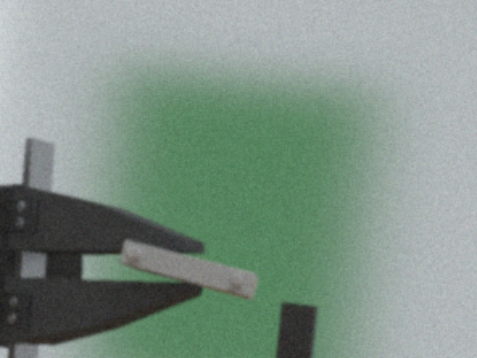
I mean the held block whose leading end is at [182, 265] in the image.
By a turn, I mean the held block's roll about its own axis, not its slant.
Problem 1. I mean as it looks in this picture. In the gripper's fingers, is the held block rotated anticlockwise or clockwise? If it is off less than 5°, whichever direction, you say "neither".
Clockwise

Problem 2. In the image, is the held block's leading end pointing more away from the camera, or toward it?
Toward
